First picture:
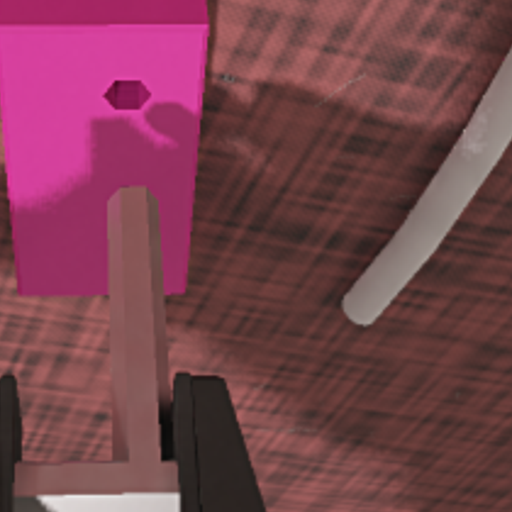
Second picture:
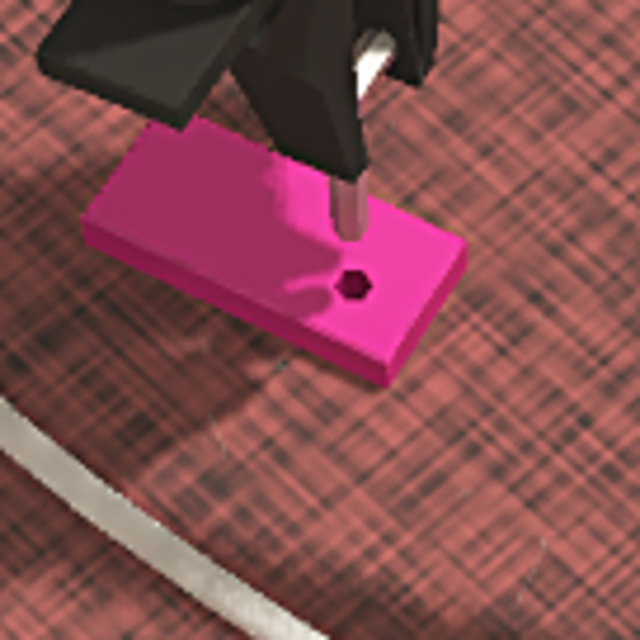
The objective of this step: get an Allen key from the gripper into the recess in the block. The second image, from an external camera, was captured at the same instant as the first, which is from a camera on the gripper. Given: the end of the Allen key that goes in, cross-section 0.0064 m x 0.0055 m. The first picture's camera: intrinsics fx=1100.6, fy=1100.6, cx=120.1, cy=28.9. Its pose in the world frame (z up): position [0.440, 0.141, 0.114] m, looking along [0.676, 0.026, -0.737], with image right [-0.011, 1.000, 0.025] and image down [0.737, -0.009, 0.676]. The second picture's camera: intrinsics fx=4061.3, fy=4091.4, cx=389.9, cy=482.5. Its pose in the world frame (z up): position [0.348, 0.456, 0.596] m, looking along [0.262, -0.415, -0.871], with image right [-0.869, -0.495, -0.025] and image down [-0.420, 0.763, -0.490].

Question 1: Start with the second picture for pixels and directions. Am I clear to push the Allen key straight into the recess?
Yes. It's lined up and straight, so slide it straight in.
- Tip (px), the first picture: (132, 198)
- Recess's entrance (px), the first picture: (127, 95)
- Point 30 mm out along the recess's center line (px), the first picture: (135, 279)
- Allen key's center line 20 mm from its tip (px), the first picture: (138, 340)
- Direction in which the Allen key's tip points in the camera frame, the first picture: [-0.03, -0.68, 0.74]
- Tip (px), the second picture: (350, 228)
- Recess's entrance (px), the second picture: (353, 285)
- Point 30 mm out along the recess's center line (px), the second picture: (347, 187)
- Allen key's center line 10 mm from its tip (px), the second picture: (348, 194)
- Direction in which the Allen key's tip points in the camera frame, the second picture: [0.03, 0.49, 0.87]
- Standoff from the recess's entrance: 0.0181 m
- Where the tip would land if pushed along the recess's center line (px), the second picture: (354, 286)
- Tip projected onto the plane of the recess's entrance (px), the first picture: (128, 94)
